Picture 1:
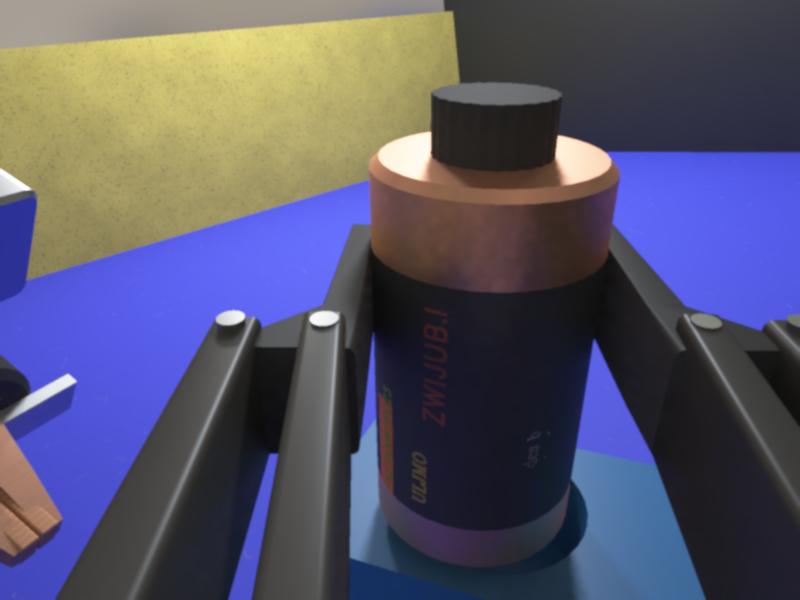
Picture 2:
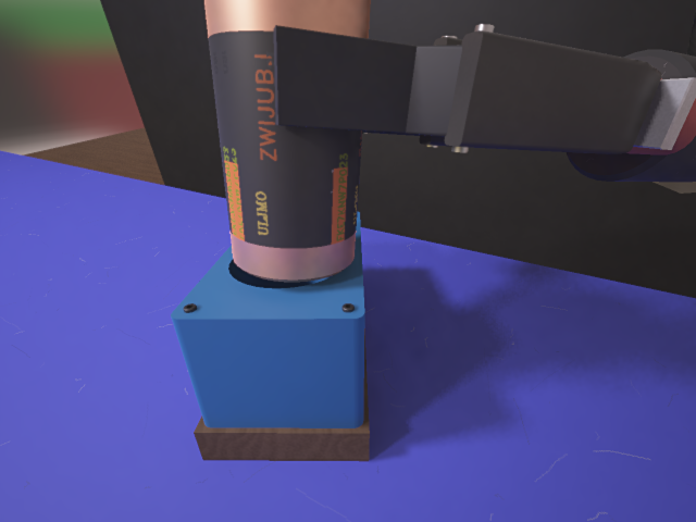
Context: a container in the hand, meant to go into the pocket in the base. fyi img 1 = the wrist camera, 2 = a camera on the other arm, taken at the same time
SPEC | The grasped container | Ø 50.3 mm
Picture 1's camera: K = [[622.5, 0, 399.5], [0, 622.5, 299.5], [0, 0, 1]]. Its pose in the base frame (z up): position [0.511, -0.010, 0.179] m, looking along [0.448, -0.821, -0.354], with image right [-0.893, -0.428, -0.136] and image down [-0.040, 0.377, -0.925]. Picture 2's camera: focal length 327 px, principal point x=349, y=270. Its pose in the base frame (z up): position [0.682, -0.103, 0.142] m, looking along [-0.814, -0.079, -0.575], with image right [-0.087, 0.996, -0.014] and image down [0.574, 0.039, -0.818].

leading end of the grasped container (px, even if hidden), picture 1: x=470, y=494
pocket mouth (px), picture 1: x=491, y=499
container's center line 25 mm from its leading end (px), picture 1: x=475, y=421
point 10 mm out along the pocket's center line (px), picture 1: x=493, y=471
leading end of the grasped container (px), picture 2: x=295, y=256
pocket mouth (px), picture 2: x=289, y=259
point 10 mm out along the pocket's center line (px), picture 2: x=286, y=238
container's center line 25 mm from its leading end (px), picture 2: x=294, y=198
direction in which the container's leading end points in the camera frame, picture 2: [-0.05, 0.90, 0.43]
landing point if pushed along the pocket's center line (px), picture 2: x=296, y=264
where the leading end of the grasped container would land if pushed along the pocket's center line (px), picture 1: x=469, y=504
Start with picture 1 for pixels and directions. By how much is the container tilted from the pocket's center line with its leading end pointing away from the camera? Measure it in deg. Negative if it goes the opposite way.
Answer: 4
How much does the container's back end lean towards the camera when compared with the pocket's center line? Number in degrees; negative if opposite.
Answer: 4
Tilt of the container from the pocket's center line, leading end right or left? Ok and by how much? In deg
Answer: 0°
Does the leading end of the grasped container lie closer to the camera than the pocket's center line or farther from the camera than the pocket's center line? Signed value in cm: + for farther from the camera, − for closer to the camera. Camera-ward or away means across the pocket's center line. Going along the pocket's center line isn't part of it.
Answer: -0.28
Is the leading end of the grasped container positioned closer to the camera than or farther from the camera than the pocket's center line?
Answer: closer
